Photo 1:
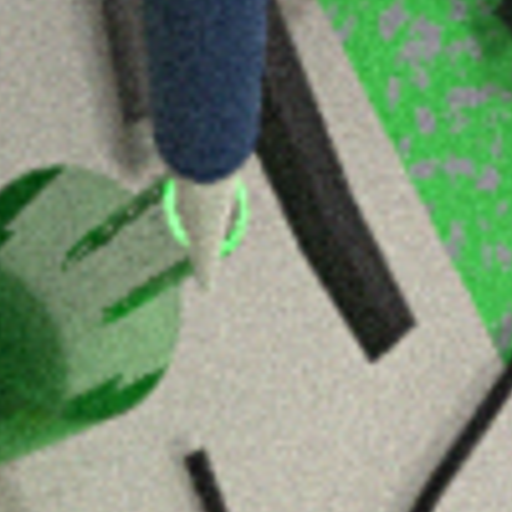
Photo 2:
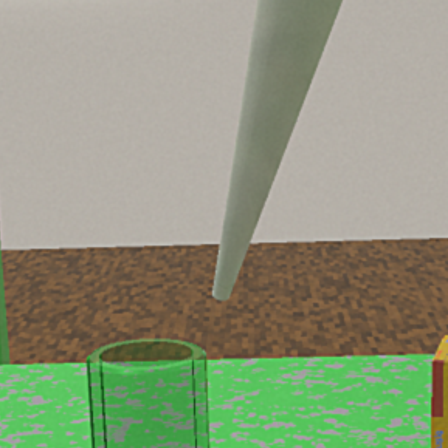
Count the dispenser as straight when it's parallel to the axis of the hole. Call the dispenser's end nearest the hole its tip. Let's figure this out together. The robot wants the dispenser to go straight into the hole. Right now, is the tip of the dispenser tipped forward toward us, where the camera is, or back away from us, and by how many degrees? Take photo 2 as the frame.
Back away from us, 20 degrees.
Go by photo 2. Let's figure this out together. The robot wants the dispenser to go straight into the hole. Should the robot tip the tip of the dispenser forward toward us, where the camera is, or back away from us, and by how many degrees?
Forward toward us, 20 degrees.
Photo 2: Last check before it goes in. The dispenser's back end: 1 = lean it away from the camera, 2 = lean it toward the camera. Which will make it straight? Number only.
1
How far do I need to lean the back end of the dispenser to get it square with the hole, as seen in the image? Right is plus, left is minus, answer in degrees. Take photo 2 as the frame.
-14°
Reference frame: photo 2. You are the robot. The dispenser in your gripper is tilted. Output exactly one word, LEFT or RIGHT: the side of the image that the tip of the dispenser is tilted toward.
LEFT
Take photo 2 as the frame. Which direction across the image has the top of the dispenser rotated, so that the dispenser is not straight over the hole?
Right
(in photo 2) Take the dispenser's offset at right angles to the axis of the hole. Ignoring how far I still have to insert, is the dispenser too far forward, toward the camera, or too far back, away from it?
It's too far back.
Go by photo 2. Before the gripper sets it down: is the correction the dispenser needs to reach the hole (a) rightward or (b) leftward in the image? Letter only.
b
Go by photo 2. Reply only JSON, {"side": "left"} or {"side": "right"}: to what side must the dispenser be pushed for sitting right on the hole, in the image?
{"side": "left"}
